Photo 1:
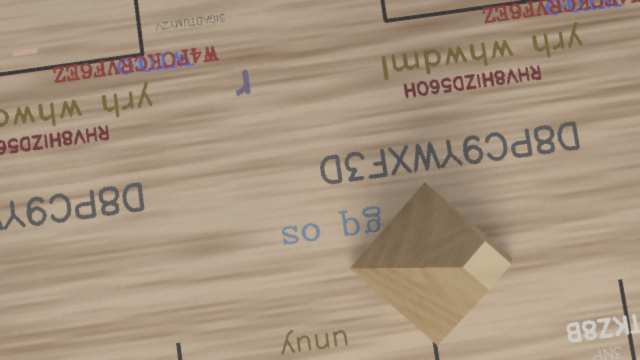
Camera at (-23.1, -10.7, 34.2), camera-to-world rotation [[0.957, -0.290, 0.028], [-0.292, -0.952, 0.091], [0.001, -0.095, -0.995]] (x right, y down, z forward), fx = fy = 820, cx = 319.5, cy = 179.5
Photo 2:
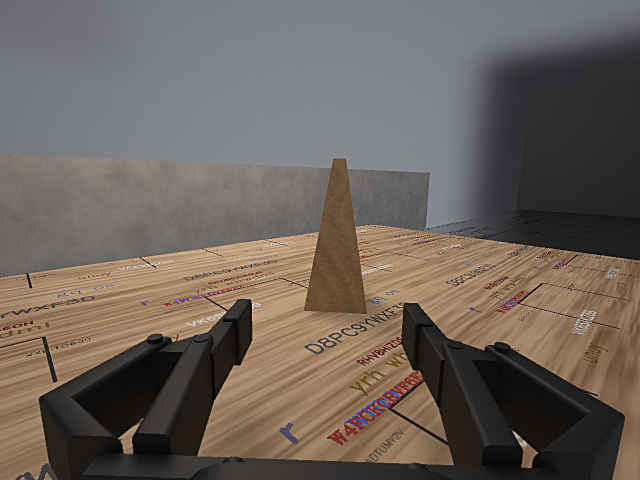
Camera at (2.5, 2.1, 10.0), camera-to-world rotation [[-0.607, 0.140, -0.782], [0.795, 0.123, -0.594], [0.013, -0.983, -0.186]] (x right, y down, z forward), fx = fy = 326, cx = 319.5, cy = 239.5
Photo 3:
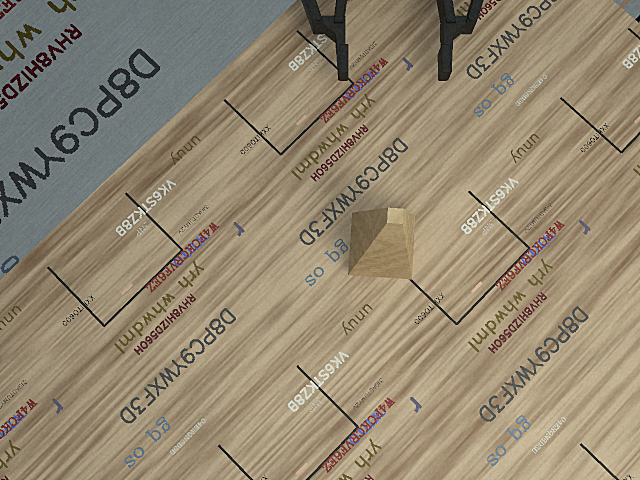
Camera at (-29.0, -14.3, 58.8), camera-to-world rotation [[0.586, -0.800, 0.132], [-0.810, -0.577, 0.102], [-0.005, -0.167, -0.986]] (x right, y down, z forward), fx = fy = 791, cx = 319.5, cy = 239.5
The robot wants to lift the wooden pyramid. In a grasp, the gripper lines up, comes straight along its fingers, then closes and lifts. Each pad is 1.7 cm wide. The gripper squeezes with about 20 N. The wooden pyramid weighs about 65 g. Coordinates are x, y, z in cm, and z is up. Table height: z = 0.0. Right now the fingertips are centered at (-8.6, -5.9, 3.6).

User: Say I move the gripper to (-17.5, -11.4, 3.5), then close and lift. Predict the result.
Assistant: It's held firmly, and lifts cleanly.

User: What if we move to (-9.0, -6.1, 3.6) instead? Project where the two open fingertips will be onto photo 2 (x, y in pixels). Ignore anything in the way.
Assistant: (258, 315) and (403, 319)

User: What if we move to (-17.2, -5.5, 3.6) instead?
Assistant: (358, 277) and (462, 279)

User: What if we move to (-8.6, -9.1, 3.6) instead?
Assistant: (210, 303) and (341, 306)

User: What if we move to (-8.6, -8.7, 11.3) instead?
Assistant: (207, 146) and (354, 148)

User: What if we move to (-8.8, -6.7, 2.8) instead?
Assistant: (246, 329) and (387, 333)

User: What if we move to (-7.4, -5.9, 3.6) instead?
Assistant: (232, 328) and (391, 332)

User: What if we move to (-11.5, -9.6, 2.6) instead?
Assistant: (248, 304) and (361, 306)
